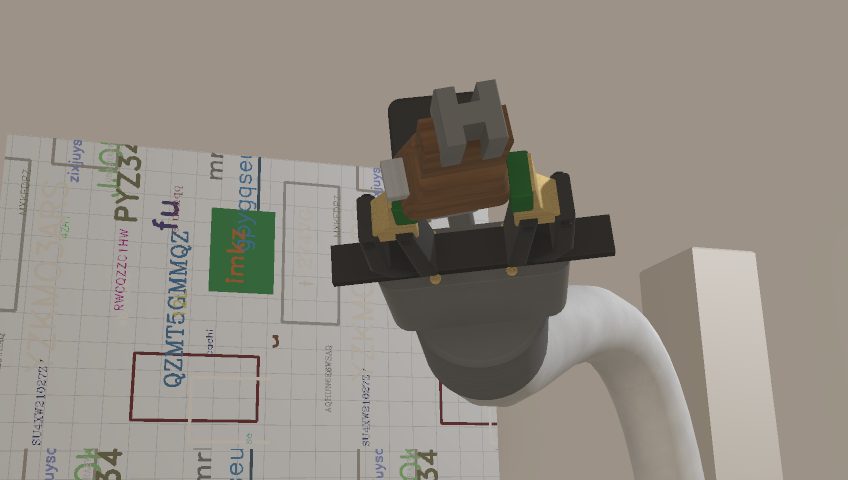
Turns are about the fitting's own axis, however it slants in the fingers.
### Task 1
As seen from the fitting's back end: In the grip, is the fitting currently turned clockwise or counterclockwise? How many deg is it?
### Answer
Clockwise, 6°

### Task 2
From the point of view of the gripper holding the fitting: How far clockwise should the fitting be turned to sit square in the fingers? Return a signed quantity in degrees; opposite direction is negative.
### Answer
-6

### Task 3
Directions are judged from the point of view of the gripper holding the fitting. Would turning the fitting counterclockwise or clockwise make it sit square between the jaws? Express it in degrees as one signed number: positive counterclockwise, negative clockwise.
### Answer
6
